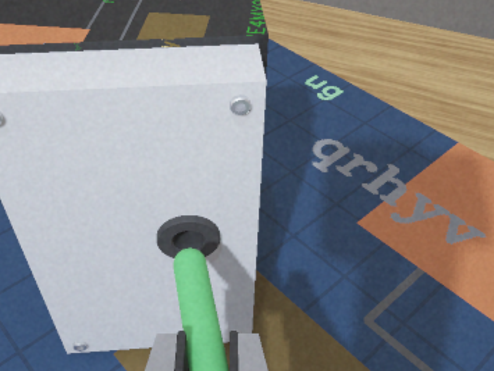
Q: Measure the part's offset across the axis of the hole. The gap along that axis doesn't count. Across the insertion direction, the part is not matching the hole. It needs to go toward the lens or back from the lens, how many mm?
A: Back from the lens, 11.8 mm.

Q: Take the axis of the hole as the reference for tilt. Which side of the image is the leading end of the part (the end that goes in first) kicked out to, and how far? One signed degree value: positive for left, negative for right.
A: 7°

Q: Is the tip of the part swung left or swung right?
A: It's swung left.
